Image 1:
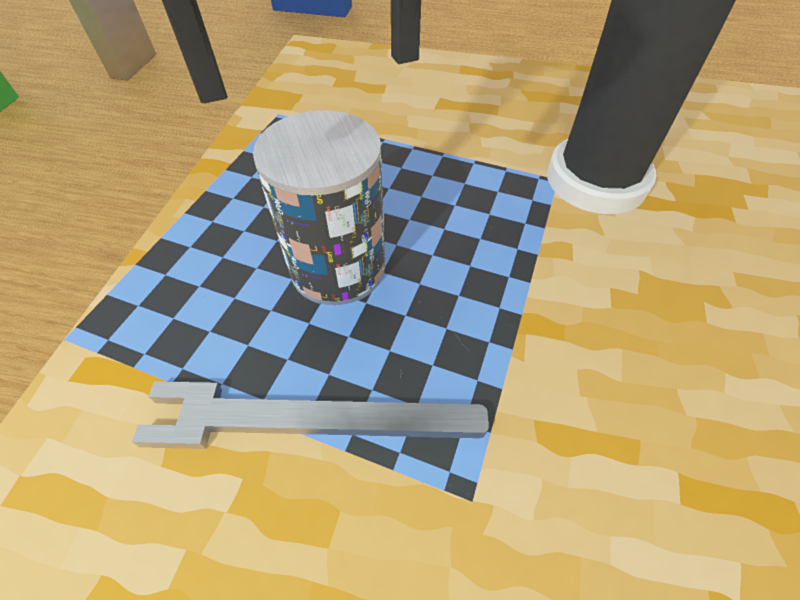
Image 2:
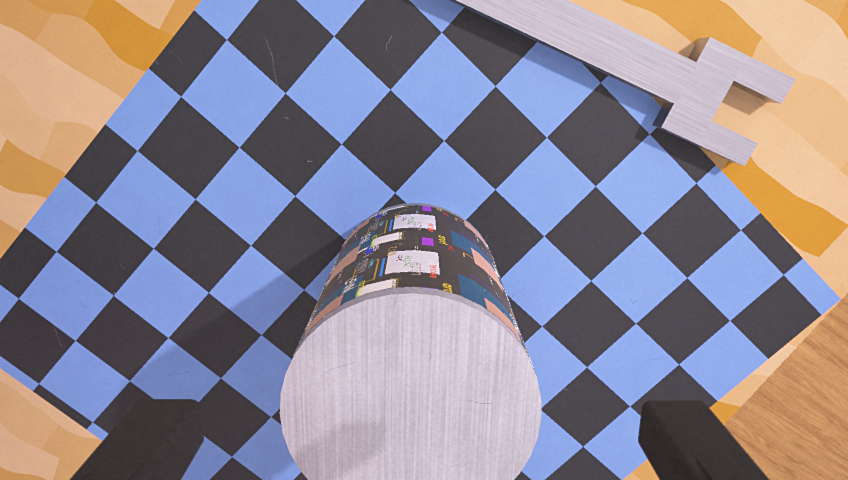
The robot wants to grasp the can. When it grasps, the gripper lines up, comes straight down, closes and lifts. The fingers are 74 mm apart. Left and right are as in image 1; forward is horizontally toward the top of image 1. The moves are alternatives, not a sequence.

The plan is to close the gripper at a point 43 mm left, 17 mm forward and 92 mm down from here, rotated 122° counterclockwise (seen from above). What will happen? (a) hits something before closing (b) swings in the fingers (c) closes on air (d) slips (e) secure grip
a

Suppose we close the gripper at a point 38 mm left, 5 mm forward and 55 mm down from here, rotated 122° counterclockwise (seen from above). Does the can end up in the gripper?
No
